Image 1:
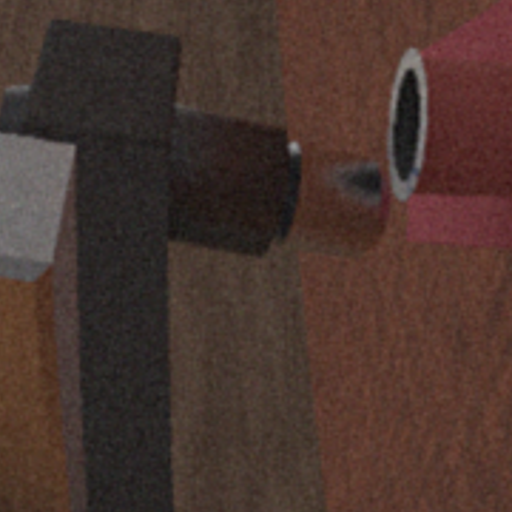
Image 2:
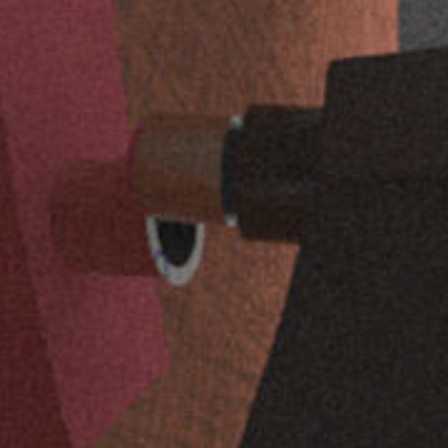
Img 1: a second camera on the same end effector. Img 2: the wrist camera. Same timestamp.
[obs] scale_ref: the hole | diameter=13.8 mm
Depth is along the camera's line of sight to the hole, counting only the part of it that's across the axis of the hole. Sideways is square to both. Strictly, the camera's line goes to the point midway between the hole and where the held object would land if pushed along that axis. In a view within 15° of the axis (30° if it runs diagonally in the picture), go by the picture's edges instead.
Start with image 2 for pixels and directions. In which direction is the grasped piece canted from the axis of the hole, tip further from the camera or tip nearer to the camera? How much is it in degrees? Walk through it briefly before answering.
If it were straight, the grasped piece would be seen about 63° from end-on
It's seen about 70° from end-on
Its back end leans 70 - 63 = 7° further from the camera, so its tip points nearer to the camera
Answer: 7° nearer

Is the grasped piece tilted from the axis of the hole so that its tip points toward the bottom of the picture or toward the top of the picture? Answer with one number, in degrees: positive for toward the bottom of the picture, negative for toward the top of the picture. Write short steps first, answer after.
Tip at [139, 162]
10 mm back along its center line: [218, 169]
If it were straight, that would be at [214, 161]
The difference has a component of 8.1 px toward the bottom of the picture
At about 8.33 px/mm, that's 8.1 / 8.33 = 1.0 mm
Its back end leans asin(1.0 / 10) = 6° that way, so its tip points toward the top of the picture
Answer: -6

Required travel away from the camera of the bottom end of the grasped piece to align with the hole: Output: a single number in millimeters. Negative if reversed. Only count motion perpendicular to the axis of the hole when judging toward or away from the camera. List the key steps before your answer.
Image 2: tip at [139, 162], hole at [177, 217]
Image 1: tip at [376, 210], hole at [406, 124]
Let g be the gap along the axis, d the offset away from image 2's camera, and s the offset downward in image 2
s ≈ -7.1 mm
In image 2 it looks -4.5 mm out along the axis: 0.91 g + 0.42 d + 0.01 s = -4.5
In image 1 it looks 11.2 mm across the axis (down is positive): -0.99 d + 0.16 s = 11.2
Solving: g = 0.9 mm, d = -12.5 mm
Answer: +12.5

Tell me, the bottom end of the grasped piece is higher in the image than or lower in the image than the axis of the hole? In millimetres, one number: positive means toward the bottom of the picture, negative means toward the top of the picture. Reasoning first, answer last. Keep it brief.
Tip at [139, 162], hole at [177, 217]
Gap along the axis ≈ 0.9 mm
Pushed straight in, it lands at [132, 162]
Its miss has a component of 54.8 px toward the top of the picture
Scale that way ≈ 7.71 px/mm
Offset = 54.8 / 7.71 = 7.1 mm
Answer: -7.1
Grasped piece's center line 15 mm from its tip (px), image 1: [261, 190]
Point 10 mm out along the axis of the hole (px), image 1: [322, 119]
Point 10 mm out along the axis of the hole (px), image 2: [247, 217]
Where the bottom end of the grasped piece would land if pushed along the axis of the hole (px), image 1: [383, 210]

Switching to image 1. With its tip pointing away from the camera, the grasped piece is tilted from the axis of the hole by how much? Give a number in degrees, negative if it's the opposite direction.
+7

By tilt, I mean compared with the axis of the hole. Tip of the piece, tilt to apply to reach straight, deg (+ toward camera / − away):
7°

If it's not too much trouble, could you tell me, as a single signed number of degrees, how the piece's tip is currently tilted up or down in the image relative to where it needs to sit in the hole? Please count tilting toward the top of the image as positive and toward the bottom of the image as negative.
-6°
